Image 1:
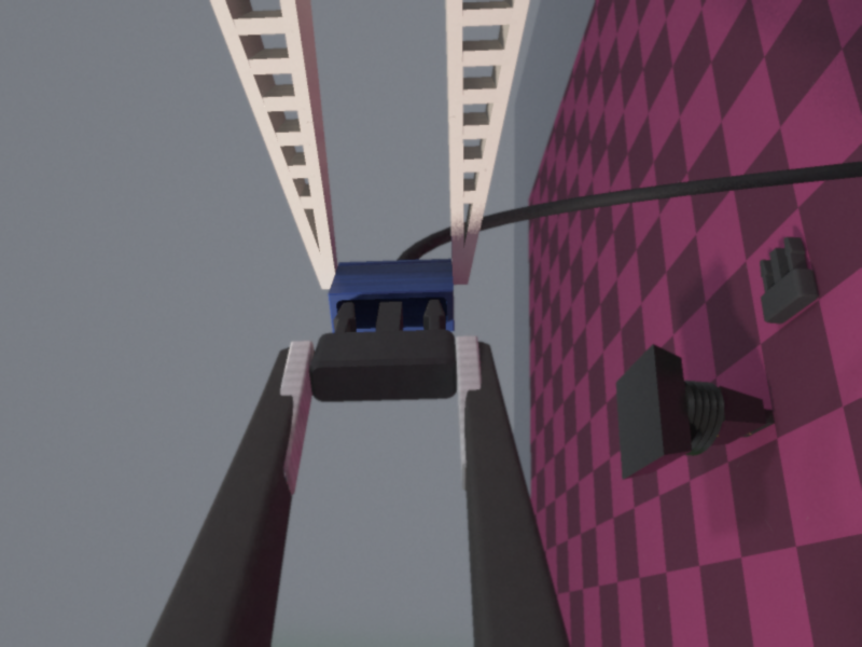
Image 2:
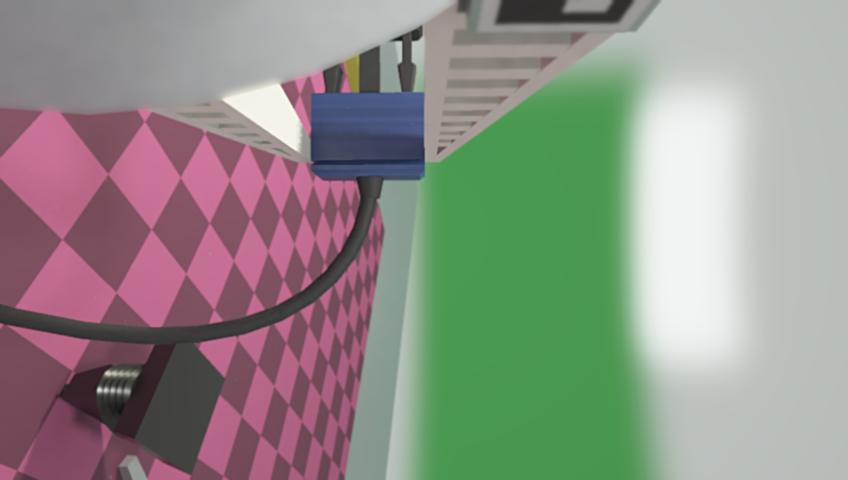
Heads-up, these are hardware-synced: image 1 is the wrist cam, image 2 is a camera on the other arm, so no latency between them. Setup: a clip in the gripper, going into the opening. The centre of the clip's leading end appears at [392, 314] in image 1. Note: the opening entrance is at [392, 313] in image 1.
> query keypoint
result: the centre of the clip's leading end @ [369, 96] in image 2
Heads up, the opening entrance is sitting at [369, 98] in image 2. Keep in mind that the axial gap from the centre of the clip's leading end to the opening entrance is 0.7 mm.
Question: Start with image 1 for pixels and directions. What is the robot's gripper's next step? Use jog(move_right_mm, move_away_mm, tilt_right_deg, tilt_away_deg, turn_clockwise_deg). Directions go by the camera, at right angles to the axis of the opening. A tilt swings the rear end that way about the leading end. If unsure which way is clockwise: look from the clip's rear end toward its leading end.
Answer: jog(0.0, 0.0, 0, 0, 0)
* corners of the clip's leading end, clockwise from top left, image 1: [342, 302], [439, 299], [440, 325], [345, 328]
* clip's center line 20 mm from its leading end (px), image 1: [387, 351]
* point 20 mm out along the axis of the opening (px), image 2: [369, 33]
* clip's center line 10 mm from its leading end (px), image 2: [369, 63]
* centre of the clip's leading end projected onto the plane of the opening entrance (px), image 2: [369, 98]
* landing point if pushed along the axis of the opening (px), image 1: [392, 313]
